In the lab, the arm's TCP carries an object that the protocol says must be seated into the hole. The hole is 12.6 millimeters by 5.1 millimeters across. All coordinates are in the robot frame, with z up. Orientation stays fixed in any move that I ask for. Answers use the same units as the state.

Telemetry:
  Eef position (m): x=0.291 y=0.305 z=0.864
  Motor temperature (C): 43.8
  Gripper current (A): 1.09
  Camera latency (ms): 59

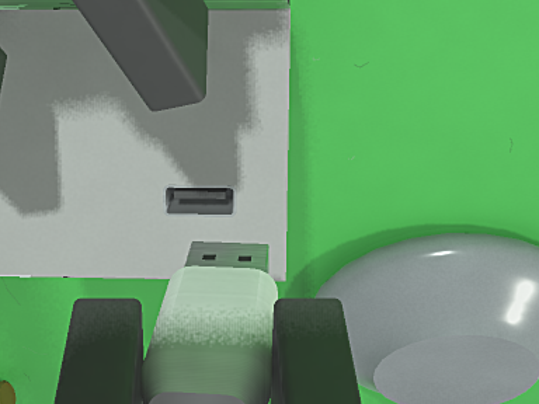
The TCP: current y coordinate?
0.305 m
